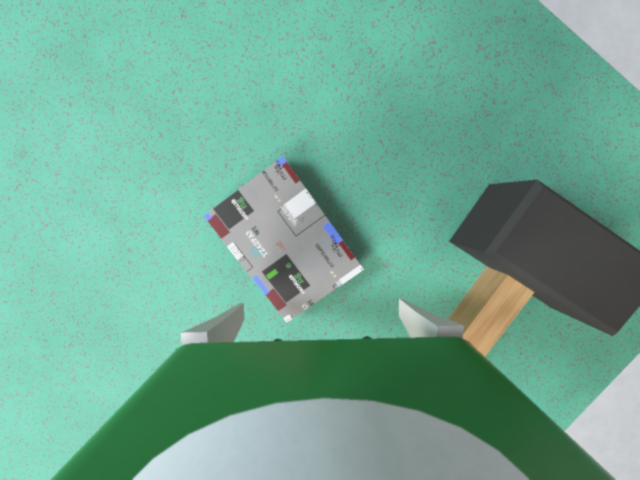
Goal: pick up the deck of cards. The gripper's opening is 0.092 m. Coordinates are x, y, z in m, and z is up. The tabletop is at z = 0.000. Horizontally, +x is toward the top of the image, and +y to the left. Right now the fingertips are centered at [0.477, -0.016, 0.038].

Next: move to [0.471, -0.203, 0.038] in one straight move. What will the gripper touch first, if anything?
The mallet
